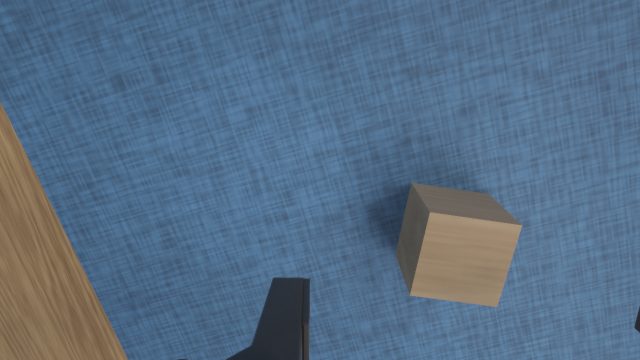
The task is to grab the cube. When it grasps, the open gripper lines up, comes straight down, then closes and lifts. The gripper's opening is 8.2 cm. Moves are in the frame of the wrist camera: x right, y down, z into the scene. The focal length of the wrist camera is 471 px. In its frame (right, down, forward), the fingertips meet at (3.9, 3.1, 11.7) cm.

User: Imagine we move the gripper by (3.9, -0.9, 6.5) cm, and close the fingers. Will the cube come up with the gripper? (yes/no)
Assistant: no

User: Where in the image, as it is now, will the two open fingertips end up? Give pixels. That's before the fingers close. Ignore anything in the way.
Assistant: (415, 235) and (627, 237)

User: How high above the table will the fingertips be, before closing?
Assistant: 1.1 cm

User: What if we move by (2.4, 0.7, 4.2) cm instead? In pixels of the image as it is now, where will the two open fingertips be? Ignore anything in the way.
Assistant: (384, 290) and (626, 292)
